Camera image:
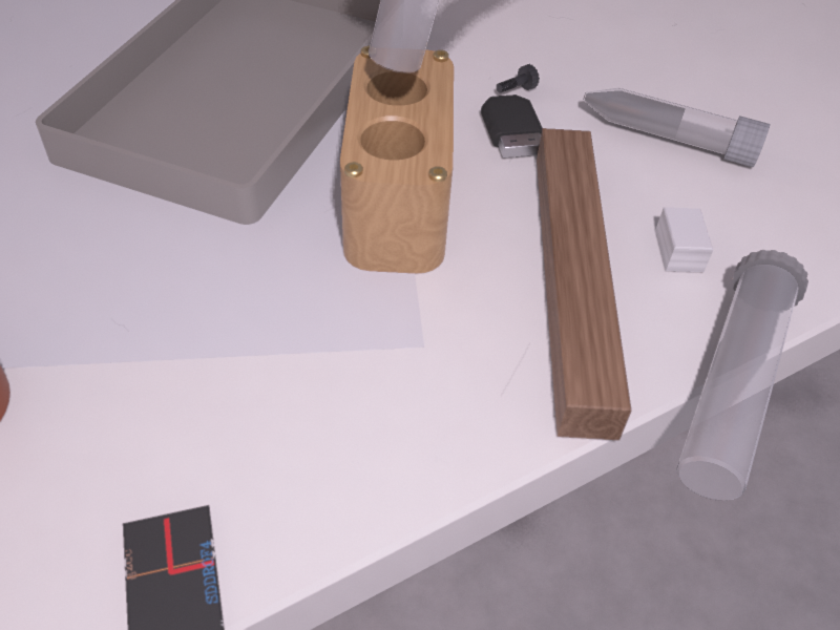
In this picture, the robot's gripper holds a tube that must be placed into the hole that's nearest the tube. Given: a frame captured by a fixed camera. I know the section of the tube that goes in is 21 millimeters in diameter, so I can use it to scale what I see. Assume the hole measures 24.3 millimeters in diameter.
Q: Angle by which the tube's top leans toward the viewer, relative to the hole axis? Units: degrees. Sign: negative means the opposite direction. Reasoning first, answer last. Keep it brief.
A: Tip at [394, 61]
20 mm back along its center line: [407, 11]
If it were straight, that would be at [395, 14]
The difference has a component of 4.8 px away from the viewer
At about 1.4 px/mm, that's 4.8 / 1.4 = 3.4 mm
Its top leans asin(3.4 / 20) = 10° that way, so its tip points toward the viewer
=> -10

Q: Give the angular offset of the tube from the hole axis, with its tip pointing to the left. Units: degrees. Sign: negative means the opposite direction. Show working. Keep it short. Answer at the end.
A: Tip at [394, 61]
20 mm back along its center line: [407, 11]
If it were straight, that would be at [395, 14]
The difference has a component of 11.8 px to the right
At about 2.69 px/mm, that's 11.8 / 2.69 = 4.4 mm
Its top leans asin(4.4 / 20) = 13° that way, so its tip points to the left
=> 13

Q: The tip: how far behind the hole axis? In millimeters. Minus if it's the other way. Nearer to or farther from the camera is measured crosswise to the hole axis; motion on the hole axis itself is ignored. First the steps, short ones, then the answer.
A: Tip at [394, 61], hole at [397, 85]
Gap along the axis ≈ 12.3 mm
Pushed straight in, it lands at [393, 88]
Its miss has a component of 2.9 px toward the viewer
Scale that way ≈ 1.45 px/mm
Offset = 2.9 / 1.45 = 2.0 mm
=> -2.0

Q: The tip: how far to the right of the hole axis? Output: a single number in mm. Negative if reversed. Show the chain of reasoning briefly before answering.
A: Tip at [394, 61], hole at [397, 85]
Gap along the axis ≈ 12.3 mm
Pushed straight in, it lands at [393, 88]
Its miss has a component of 3.5 px to the left
Scale that way ≈ 2.5 px/mm
Offset = 3.5 / 2.5 = 1.4 mm
=> -1.4

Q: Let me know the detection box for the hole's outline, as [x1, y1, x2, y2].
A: [367, 68, 427, 103]

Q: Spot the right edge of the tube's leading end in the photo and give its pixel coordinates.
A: [417, 67]

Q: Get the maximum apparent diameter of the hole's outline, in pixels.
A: 60 px

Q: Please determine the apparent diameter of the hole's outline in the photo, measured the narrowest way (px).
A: 35 px

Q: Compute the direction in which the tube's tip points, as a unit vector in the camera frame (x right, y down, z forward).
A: [-0.26, 0.75, 0.61]

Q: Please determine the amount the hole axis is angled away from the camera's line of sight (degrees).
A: 56°
